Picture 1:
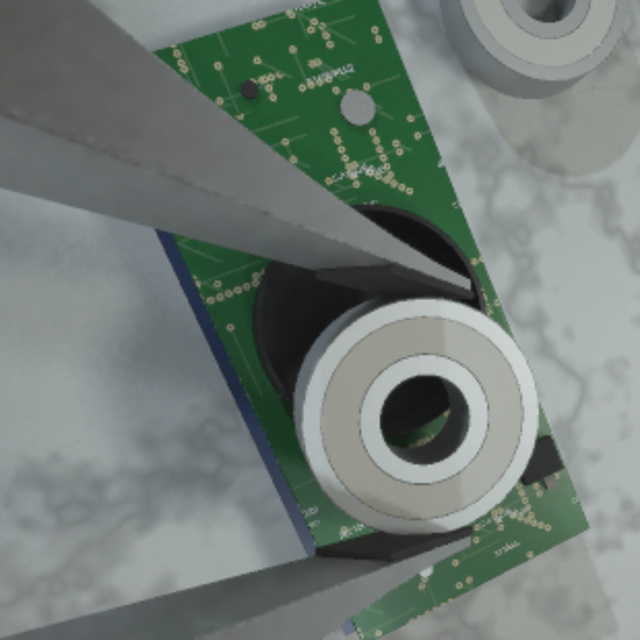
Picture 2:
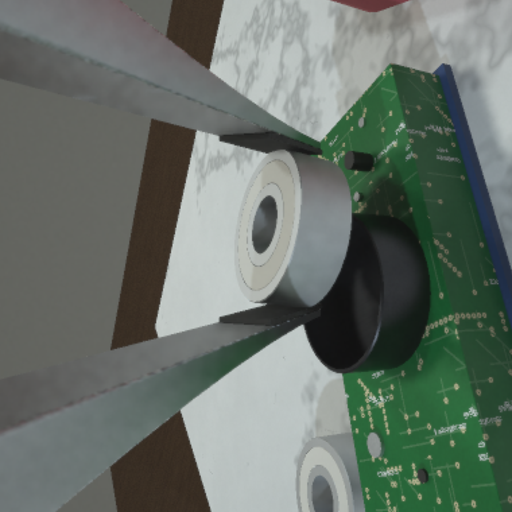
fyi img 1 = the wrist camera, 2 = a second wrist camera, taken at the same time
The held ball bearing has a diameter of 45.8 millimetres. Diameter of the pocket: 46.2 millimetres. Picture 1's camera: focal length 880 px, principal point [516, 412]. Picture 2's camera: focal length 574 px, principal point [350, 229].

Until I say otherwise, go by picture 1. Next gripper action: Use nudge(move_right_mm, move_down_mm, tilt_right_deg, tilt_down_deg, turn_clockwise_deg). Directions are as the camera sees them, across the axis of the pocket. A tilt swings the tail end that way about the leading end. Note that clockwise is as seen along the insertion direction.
nudge(-5.4, -17.5, 0, -7, 0)
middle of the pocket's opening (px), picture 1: [376, 321]
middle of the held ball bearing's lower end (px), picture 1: [408, 406]
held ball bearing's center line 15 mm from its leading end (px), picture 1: [424, 419]
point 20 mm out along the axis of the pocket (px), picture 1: [393, 317]
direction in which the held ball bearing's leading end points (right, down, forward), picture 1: [-0.32, -0.17, 0.93]
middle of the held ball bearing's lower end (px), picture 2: [311, 233]
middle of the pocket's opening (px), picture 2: [336, 291]
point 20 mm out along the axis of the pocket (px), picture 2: [276, 291]
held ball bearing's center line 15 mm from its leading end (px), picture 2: [266, 224]
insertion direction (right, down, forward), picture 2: [0.84, 0.06, 0.53]
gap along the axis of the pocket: 7 mm
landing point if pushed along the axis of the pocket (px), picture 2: [329, 234]
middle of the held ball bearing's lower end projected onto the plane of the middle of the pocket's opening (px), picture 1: [402, 404]
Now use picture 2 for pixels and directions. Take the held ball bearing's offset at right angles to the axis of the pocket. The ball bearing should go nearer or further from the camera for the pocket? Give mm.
Nearer, 5 mm.
